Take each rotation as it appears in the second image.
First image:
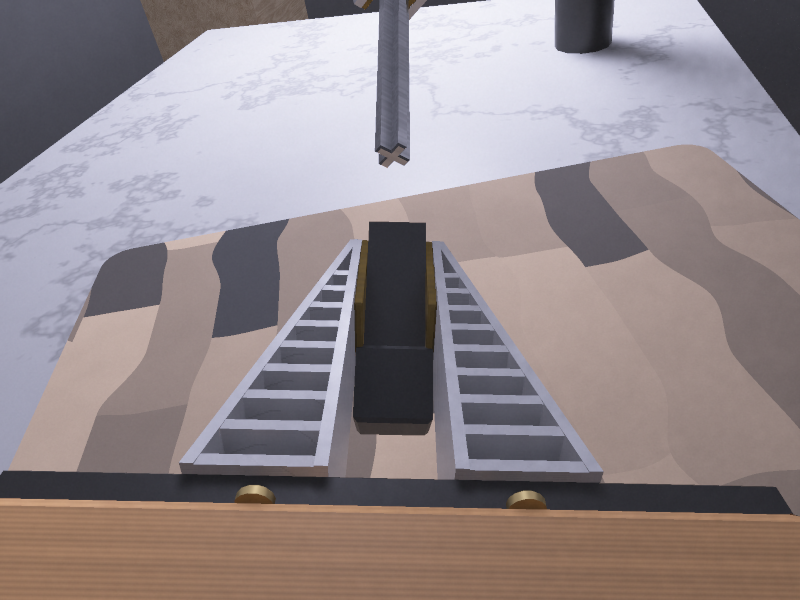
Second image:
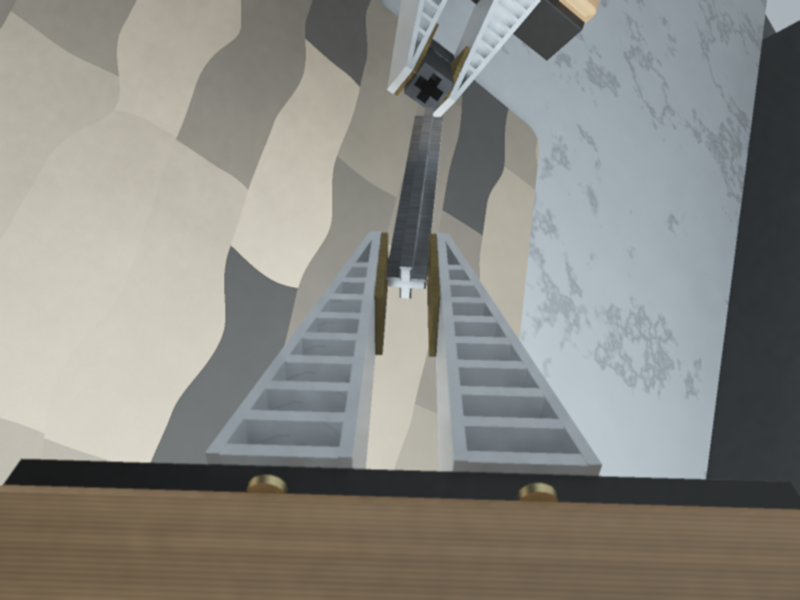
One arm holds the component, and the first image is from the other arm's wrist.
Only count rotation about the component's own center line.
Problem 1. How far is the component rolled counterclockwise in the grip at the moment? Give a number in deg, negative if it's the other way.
0
